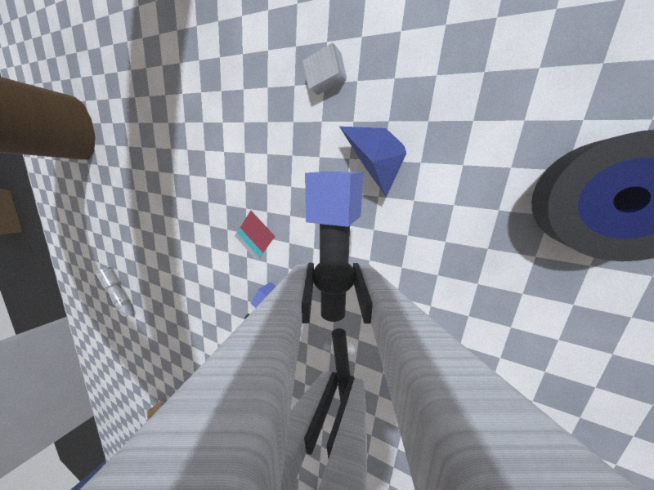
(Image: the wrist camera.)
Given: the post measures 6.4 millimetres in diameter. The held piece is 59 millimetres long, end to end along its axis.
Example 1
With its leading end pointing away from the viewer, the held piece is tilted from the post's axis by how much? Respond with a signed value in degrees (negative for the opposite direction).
1

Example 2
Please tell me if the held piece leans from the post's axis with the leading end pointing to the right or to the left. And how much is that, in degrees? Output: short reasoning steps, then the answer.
Leading end at (333,314)
50 mm back along its center line: (335,198)
If it were straight, that would be at (319,199)
The difference has a component of 16.3 px to the right
At about 2.72 px/mm, that's 16.3 / 2.72 = 6.0 mm
Its back end leans asin(6.0 / 50) = 7° that way, so its leading end points to the left
So: 7° left

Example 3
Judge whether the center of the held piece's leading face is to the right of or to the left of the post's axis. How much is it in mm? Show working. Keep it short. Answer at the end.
Leading end at (333,314), post at (338,333)
Gap along the axis ≈ 9.9 mm
Pushed straight on, it lands at (335,333)
Its miss has a component of 3.4 px to the left
Scale that way ≈ 2.23 px/mm
Offset = 3.4 / 2.23 = 1.5 mm
So: 1.5 mm left

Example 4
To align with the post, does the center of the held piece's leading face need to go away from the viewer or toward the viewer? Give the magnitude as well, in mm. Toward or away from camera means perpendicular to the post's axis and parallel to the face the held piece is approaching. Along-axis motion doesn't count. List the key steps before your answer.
Leading end at (333,314), post at (338,333)
Gap along the axis ≈ 9.9 mm
Pushed straight on, it lands at (335,333)
Its miss has a component of 0.0 px toward the viewer
Scale that way ≈ 1.48 px/mm
Offset = 0.0 / 1.48 = 0.0 mm
So: 0.0 mm

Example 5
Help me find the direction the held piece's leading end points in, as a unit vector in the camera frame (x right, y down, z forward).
[-0.01, 0.95, 0.33]
